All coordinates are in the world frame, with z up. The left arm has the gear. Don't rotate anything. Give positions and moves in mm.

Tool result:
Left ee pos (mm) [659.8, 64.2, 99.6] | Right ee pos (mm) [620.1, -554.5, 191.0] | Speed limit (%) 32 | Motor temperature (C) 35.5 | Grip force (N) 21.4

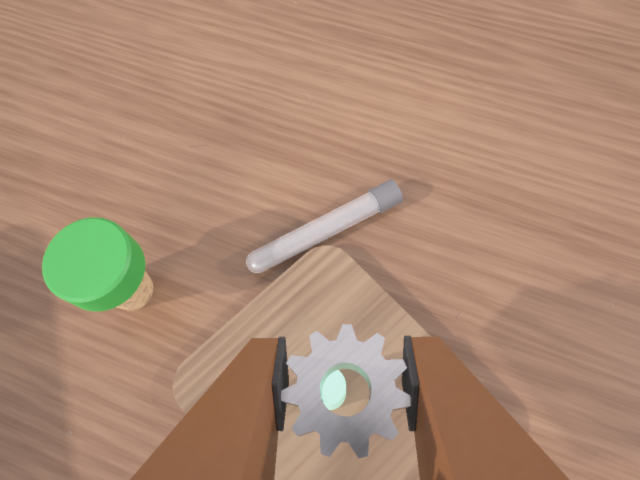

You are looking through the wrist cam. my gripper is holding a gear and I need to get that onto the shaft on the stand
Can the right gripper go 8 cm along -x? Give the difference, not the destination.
[-80.0, 0.0, 0.0]

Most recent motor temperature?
35.5 C
